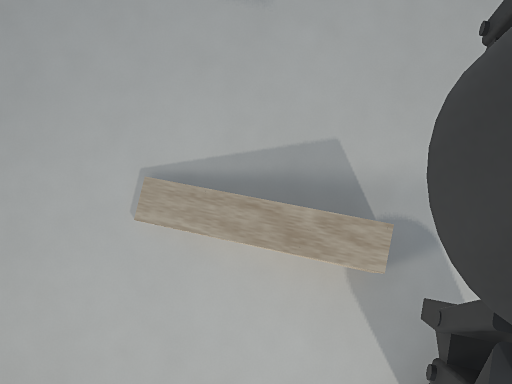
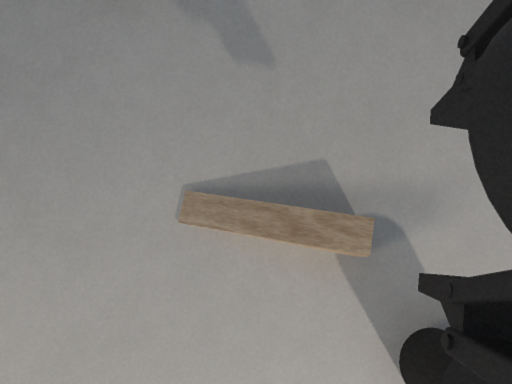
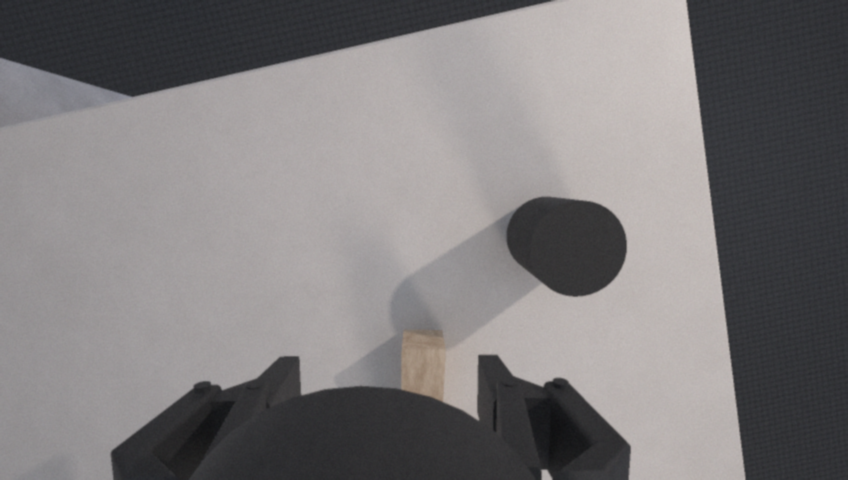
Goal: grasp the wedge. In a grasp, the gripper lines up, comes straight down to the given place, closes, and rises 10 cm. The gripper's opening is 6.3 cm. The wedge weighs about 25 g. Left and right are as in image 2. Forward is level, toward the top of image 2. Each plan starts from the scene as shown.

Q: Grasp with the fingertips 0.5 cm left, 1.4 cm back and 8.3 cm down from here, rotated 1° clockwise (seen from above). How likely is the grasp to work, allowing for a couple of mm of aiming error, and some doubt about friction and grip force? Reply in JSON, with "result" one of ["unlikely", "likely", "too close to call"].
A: {"result": "too close to call"}

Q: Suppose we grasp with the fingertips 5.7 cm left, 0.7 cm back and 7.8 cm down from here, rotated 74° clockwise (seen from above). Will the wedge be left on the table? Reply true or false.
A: true

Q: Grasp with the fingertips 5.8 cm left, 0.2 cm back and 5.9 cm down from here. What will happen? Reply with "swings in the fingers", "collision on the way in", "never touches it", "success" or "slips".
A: never touches it
